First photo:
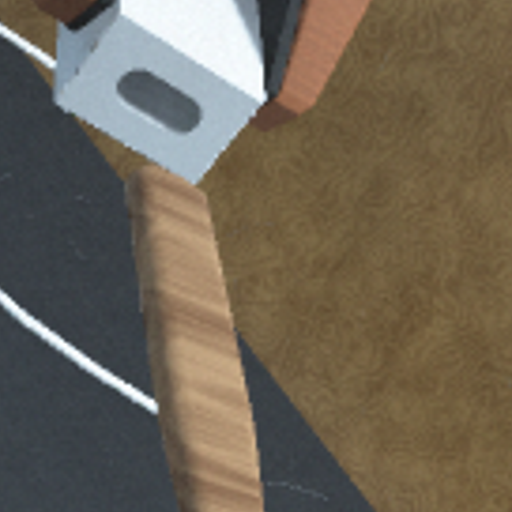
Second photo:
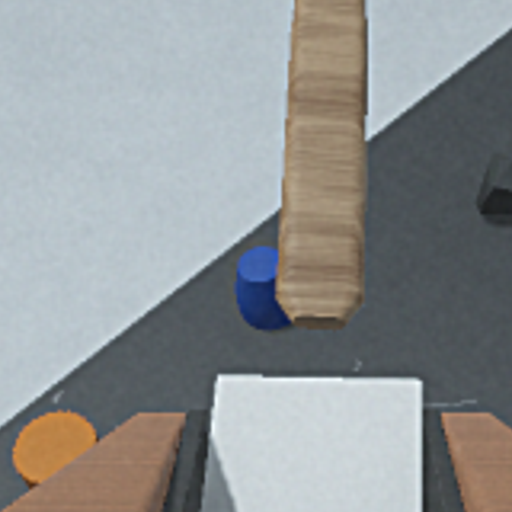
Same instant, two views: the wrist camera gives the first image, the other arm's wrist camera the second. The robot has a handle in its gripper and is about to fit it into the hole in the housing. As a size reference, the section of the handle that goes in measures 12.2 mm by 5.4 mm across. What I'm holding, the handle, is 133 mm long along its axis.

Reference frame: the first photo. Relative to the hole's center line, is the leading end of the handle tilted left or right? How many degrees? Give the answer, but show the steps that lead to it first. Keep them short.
Leading end at [163, 180]
50 mm back along its center line: [202, 400]
If it were straight, that would be at [163, 434]
The difference has a component of 37.8 px right
At about 8.44 px/mm, that's 37.8 / 8.44 = 4.5 mm
Its tail end leans asin(4.5 / 50) = 5° that way, so its leading end points left
Final answer: left, 5°

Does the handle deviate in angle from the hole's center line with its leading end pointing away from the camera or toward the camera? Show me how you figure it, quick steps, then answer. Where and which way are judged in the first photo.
If it were straight, the handle would be seen about 36° from end-on
It's seen about 30° from end-on
Its tail end leans 36 - 30 = 6° toward the camera, so its leading end points away from the camera
Final answer: away

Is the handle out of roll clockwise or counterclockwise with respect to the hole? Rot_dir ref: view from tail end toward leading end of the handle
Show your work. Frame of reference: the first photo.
Across its leading end, its midline runs from [140, 170] to [186, 190]
Matched to the hole, that would run from [142, 168] to [185, 192]
So it's rolled about 6° counterclockwise
Final answer: counterclockwise

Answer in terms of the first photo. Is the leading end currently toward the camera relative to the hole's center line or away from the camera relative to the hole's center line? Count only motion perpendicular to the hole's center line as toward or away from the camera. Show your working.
The first photo: leading end at [163, 180], hole at [159, 102]
The second photo: leading end at [319, 322], hole at [321, 420]
Let g be the gap along the axis, d the offset away from the first photo's camera, and s the offset to the right in the first photo
s ≈ 0.7 mm
In the first photo it looks 10.3 mm out along the axis: 0.55 g + 0.84 d = 10.3
In the second photo it looks 13.3 mm out along the axis: 0.8 g - 0.52 d + 0.3 s = 13.3
Solving: g = 17.1 mm, d = 1.1 mm
Final answer: away
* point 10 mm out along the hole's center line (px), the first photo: [159, 143]
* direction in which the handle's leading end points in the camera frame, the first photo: [-0.15, -0.71, 0.69]
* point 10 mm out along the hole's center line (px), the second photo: [325, 360]
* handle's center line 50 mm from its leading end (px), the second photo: [328, 52]
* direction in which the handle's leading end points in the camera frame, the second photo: [-0.03, 0.88, -0.48]
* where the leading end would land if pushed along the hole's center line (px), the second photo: [312, 423]
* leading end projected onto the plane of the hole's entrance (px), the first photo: [163, 109]
